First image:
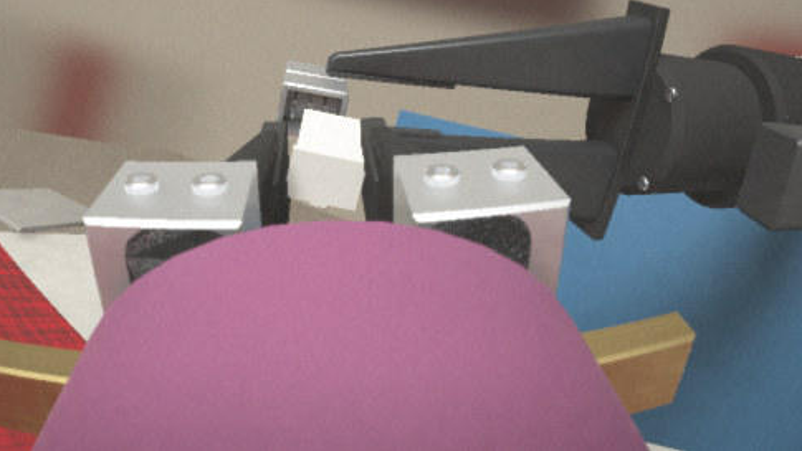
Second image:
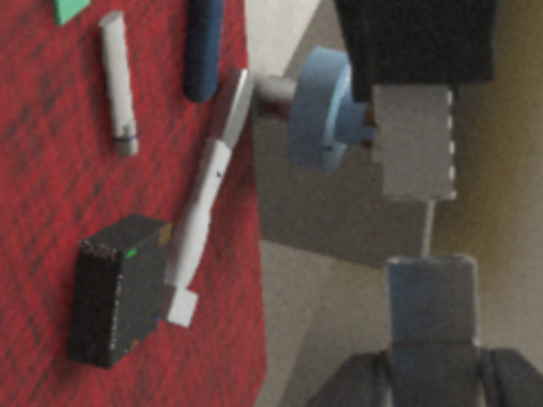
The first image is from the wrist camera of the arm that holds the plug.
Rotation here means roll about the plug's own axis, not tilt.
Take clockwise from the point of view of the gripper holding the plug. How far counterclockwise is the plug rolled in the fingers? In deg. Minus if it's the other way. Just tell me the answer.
-14
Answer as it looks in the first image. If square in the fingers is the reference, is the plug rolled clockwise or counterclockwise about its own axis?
Clockwise
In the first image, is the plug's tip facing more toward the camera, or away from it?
Away
